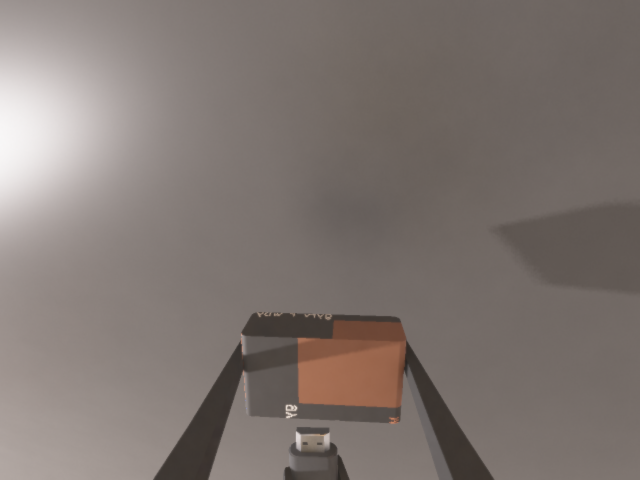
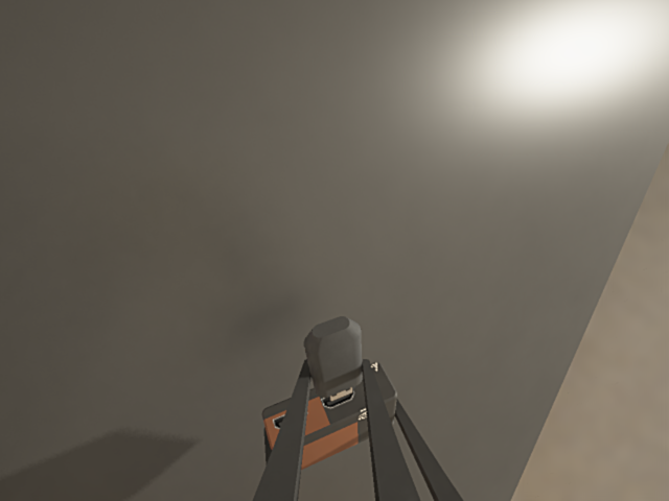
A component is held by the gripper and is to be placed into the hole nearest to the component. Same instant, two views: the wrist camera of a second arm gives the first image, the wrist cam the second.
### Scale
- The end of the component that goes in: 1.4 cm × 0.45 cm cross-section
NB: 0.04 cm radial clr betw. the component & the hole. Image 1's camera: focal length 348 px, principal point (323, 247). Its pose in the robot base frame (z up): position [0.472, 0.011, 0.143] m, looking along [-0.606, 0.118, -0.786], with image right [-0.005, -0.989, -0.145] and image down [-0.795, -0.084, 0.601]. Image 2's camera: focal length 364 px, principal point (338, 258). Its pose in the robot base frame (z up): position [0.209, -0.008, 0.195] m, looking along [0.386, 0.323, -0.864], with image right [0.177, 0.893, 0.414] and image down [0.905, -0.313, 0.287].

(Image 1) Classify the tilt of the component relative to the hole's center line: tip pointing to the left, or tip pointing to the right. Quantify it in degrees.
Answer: left, 1°

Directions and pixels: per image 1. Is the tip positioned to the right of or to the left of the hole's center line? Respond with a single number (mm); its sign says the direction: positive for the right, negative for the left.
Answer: -0.3

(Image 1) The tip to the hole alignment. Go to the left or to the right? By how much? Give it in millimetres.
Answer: right, 0.3 mm

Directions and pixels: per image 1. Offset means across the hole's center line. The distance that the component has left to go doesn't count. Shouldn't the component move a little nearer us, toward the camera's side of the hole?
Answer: No

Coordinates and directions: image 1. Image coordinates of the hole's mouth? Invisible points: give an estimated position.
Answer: (313, 403)

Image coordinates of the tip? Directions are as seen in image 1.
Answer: (312, 430)

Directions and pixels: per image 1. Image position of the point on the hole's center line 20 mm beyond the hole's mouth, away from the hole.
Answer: (313, 442)

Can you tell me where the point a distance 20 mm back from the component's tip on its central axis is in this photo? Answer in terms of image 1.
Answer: (313, 469)

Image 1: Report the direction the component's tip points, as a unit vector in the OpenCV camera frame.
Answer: [-0.01, -0.97, -0.25]

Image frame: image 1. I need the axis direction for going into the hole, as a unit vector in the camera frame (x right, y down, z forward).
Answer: [0.00, -0.97, -0.26]

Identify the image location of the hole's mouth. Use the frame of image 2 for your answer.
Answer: (338, 398)

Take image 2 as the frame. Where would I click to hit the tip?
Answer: (340, 392)

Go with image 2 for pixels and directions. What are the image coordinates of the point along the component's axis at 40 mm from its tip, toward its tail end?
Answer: (333, 342)

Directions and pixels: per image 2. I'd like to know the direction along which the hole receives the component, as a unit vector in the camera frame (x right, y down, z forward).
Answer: [0.05, 0.71, 0.70]

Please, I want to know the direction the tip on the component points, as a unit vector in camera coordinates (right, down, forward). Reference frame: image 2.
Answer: [0.06, 0.70, 0.71]

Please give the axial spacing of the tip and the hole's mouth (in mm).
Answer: 11.4 mm

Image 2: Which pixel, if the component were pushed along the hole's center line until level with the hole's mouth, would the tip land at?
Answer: (341, 403)

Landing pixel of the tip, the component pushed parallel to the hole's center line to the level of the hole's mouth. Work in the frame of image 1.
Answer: (312, 407)
